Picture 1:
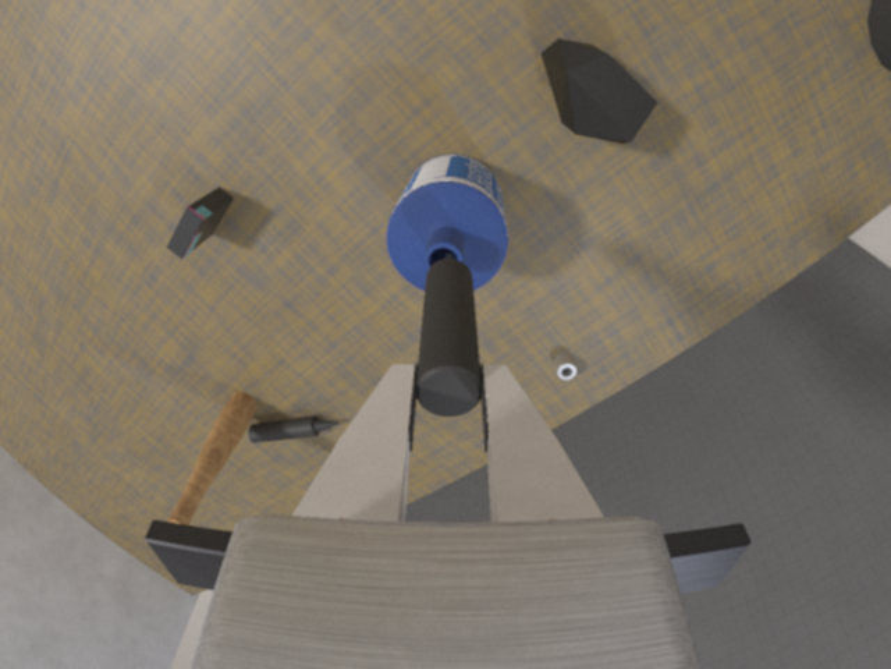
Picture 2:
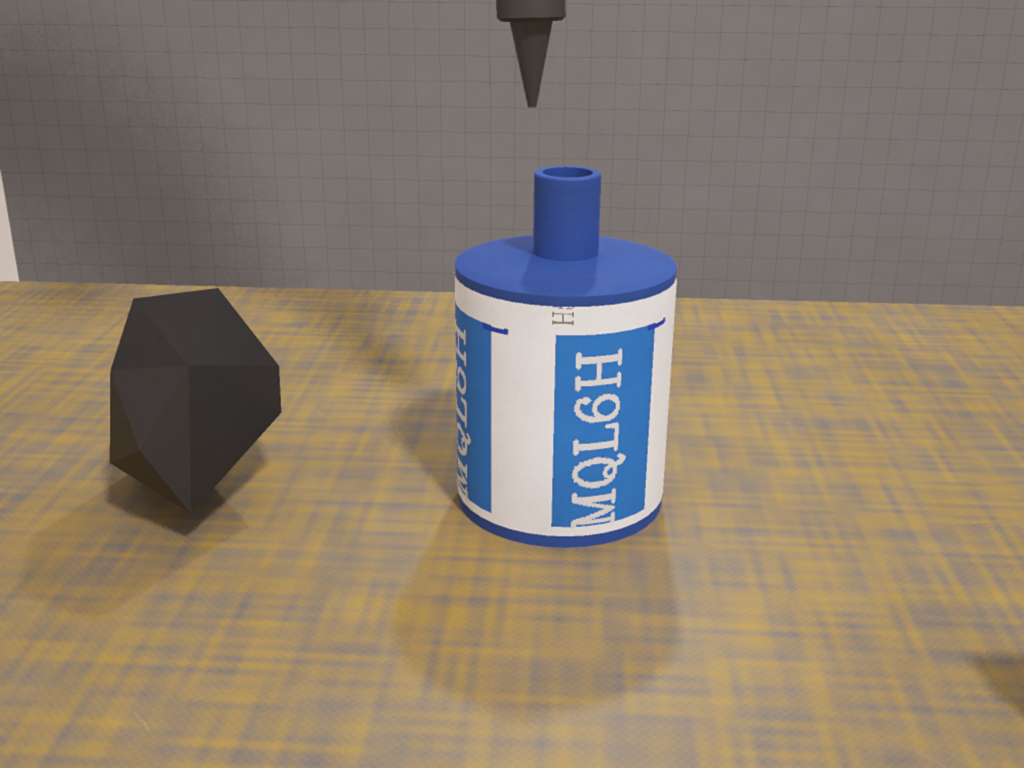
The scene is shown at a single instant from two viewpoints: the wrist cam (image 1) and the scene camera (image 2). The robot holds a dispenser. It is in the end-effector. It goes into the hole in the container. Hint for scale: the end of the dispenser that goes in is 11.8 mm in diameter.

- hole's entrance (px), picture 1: (443, 261)
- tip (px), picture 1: (449, 255)
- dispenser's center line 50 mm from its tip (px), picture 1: (449, 314)
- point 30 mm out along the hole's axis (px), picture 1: (438, 288)
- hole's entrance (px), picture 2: (567, 172)
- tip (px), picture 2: (532, 107)
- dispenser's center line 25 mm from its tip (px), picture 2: (531, 11)
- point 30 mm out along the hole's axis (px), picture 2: (570, 64)
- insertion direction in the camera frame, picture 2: [-0.01, 0.93, 0.38]
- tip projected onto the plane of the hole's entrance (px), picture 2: (531, 175)
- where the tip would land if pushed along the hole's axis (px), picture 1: (451, 240)
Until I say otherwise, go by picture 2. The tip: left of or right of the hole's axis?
left
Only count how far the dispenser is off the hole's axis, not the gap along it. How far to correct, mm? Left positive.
-10.4 mm
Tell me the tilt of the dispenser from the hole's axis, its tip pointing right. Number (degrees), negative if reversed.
1
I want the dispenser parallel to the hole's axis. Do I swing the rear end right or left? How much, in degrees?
right, 1 degree
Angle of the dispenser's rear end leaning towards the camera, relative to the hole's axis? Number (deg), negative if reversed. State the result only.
-3
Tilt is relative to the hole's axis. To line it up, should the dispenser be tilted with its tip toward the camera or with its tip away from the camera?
Tilt it 3° with its tip away from the camera.
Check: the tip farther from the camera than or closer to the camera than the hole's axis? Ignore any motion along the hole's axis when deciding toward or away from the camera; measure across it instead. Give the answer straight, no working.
closer
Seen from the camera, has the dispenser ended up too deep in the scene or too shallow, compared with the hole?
Too shallow
